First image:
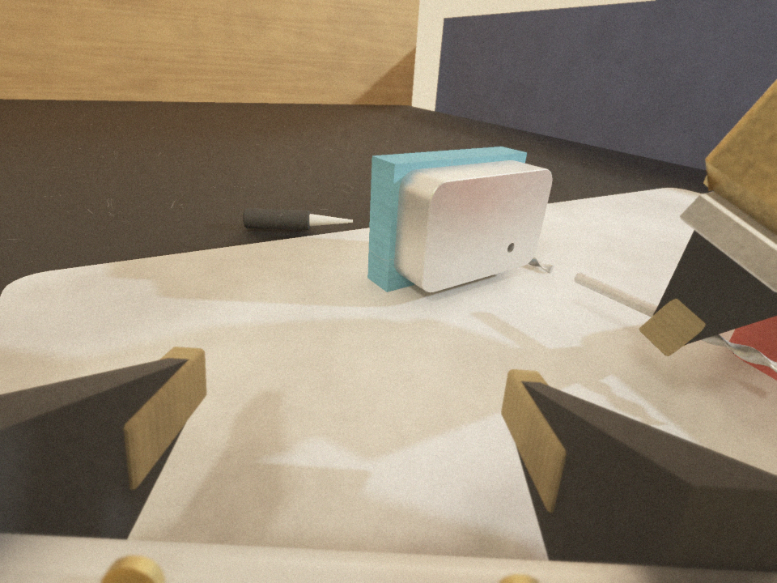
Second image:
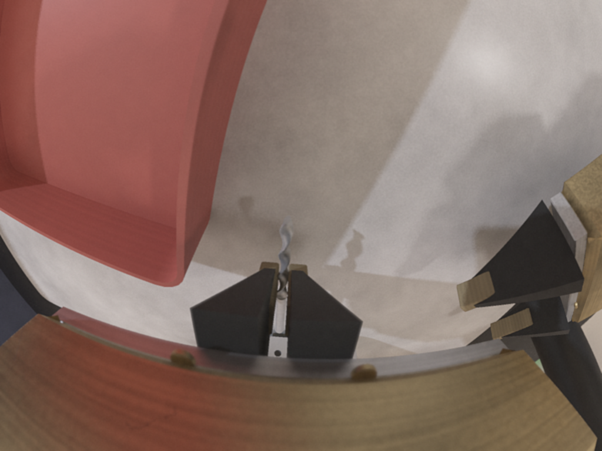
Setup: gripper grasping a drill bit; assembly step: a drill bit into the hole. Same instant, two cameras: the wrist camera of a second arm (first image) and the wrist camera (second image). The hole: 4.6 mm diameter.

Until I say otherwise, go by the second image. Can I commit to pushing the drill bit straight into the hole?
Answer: Yes. It's lined up and straight, so slide it straight in.

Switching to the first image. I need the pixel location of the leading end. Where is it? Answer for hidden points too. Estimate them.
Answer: (577, 277)

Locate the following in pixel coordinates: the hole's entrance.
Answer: (510, 247)

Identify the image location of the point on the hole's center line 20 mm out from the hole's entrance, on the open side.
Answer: (548, 264)

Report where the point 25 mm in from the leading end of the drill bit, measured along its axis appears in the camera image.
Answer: (639, 305)

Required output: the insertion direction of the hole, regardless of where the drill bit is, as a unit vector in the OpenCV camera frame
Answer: [-0.56, -0.41, 0.71]

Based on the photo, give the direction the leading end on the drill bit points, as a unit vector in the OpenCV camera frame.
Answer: [-0.56, -0.41, 0.72]

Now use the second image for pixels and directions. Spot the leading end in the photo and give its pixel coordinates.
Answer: (279, 329)

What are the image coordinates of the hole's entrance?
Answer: (277, 353)

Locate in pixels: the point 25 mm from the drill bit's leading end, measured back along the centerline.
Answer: (281, 303)

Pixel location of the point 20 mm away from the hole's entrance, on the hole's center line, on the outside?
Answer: (278, 340)

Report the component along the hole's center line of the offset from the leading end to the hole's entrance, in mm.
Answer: 34

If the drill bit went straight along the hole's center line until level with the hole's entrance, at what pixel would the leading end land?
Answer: (277, 353)

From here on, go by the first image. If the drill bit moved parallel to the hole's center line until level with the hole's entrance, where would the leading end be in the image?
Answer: (510, 247)
